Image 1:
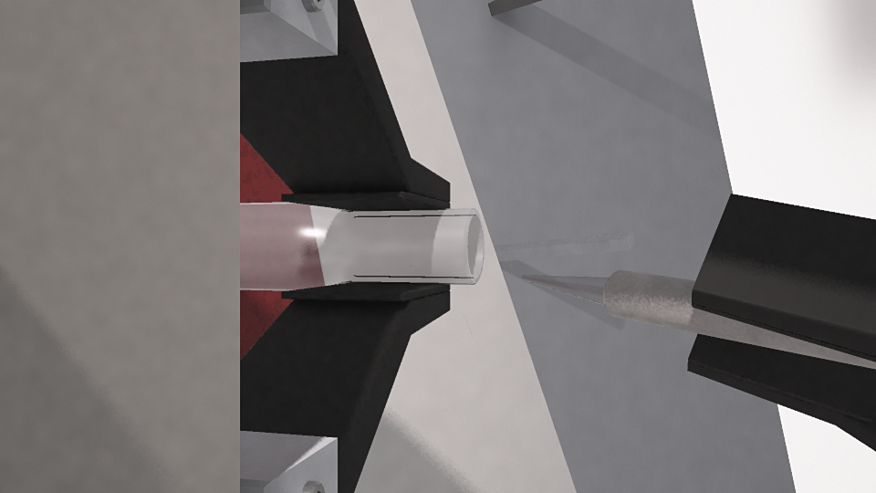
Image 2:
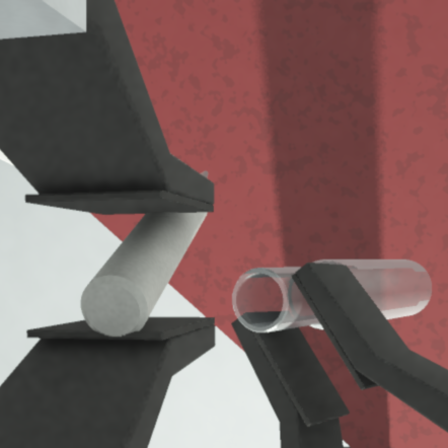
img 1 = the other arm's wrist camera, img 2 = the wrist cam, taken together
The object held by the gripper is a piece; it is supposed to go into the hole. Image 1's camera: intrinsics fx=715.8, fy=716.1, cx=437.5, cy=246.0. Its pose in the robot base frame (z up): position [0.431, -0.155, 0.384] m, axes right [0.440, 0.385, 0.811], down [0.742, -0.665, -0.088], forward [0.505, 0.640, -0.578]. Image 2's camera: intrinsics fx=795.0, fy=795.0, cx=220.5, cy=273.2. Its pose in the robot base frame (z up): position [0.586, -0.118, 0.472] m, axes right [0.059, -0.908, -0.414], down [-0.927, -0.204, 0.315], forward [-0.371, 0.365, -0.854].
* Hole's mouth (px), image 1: (475, 246)
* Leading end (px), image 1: (523, 277)
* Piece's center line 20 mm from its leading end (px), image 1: (589, 288)
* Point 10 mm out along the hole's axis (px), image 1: (523, 246)
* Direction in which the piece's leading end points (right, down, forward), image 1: [-0.67, -0.10, 0.73]
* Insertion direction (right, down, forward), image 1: [-0.95, 0.00, 0.30]
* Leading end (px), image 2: (205, 173)
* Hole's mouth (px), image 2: (259, 300)
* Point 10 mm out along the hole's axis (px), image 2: (237, 302)
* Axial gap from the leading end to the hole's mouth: 3.6 mm
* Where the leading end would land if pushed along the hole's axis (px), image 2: (213, 174)
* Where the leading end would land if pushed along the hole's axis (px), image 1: (508, 276)

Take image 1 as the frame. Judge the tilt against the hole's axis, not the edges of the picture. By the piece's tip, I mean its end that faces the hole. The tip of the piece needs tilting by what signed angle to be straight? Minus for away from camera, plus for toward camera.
+30°

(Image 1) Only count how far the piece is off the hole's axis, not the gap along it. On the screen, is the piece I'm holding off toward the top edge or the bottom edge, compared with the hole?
bottom

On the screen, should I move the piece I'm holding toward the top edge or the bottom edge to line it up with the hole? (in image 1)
top

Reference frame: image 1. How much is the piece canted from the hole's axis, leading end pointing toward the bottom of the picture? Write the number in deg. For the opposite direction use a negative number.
-6

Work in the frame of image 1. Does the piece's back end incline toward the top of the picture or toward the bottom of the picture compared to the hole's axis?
Down

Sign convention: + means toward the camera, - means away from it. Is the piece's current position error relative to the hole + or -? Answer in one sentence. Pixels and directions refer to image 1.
The error is -.

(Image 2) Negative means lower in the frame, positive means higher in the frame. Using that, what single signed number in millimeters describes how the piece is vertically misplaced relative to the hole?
+30.4 mm

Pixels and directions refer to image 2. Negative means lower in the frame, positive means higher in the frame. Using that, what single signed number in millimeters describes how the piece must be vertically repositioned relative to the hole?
-30.4 mm

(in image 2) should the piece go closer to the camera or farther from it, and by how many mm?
closer to the camera, 15.0 mm

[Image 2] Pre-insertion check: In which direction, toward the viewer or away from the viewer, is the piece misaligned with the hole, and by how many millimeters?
Away from the viewer, 15.0 mm
